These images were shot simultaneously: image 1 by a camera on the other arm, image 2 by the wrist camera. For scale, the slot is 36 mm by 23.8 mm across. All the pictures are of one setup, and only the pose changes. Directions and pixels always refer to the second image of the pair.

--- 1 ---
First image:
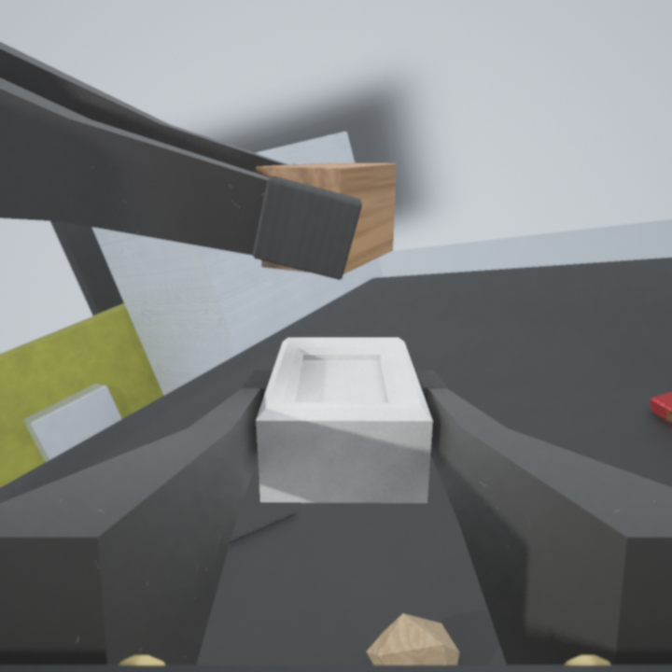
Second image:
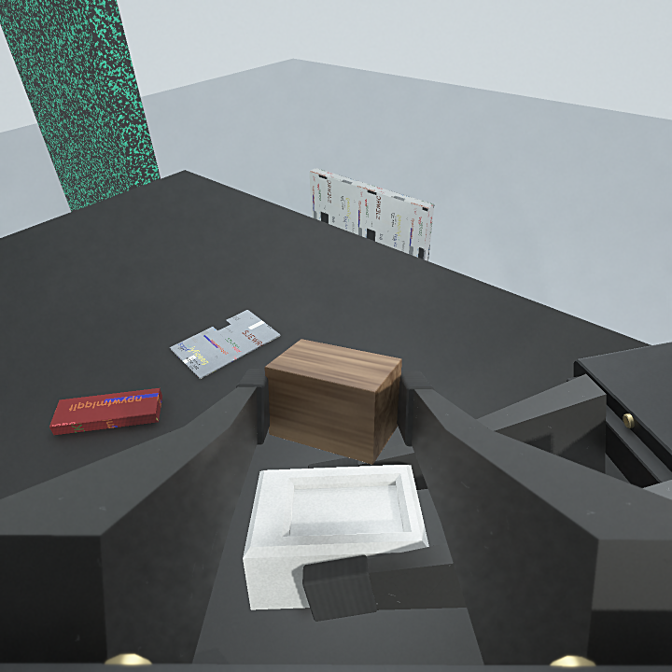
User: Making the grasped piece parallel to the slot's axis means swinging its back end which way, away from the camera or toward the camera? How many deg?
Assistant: away, 0.1°
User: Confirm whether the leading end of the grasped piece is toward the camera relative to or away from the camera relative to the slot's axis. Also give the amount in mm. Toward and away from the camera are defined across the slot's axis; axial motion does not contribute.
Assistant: toward, 2.5 mm
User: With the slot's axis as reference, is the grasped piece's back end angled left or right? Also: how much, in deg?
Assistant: right, 2.3°
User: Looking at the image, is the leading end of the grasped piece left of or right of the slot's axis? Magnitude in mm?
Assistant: left, 2.3 mm
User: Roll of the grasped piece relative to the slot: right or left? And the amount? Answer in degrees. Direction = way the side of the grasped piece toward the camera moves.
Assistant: left, 25.9°
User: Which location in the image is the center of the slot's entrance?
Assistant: (345, 502)
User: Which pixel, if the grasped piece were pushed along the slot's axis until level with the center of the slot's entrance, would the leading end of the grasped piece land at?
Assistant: (338, 508)

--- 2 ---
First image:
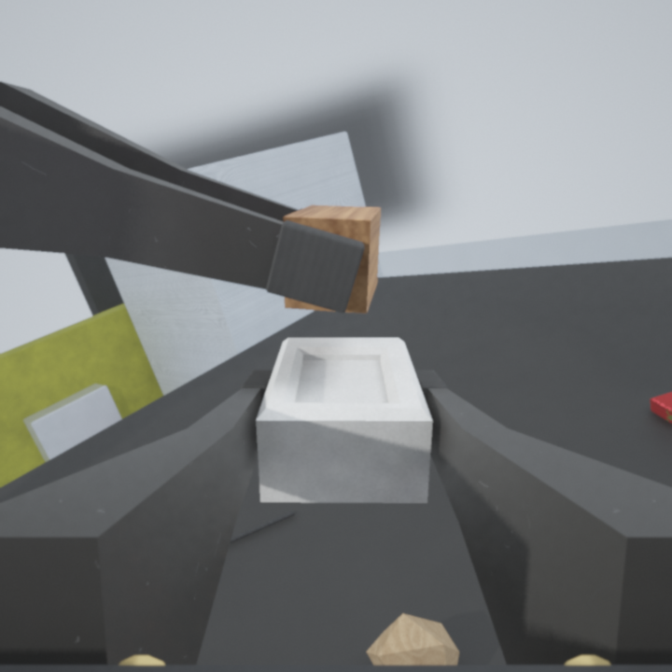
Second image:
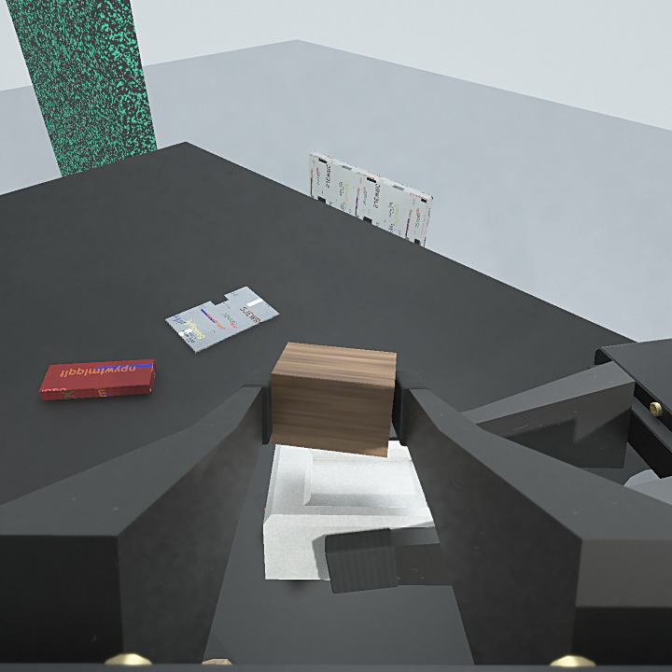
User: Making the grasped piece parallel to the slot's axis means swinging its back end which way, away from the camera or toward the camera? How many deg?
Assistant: toward, 1.5°
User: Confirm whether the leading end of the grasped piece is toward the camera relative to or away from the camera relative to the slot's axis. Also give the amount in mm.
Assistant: toward, 2.5 mm
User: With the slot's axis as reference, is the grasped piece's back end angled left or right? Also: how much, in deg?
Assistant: right, 1.2°
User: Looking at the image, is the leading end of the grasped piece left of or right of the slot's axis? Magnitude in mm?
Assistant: left, 11.2 mm
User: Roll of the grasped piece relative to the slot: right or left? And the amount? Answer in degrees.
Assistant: left, 8.2°
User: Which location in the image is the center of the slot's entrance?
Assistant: (367, 475)
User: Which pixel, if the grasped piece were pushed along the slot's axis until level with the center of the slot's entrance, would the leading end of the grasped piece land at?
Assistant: (332, 478)
